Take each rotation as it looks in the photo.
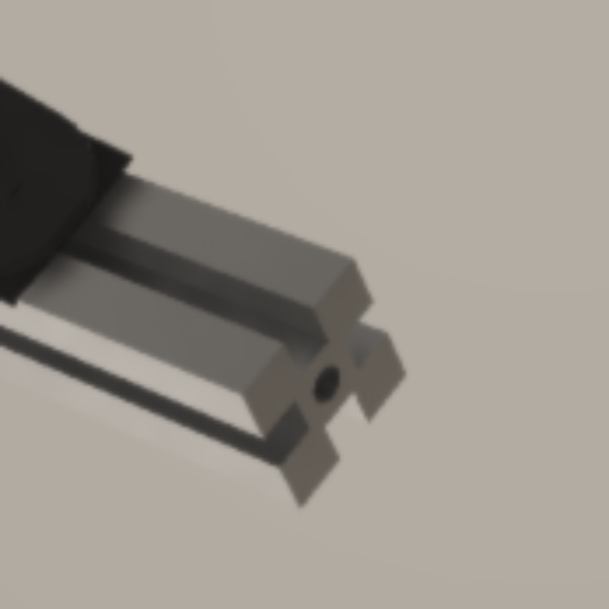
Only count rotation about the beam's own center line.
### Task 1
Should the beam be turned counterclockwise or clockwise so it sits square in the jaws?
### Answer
counterclockwise

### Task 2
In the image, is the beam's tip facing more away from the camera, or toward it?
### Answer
toward

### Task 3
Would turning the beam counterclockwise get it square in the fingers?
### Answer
yes
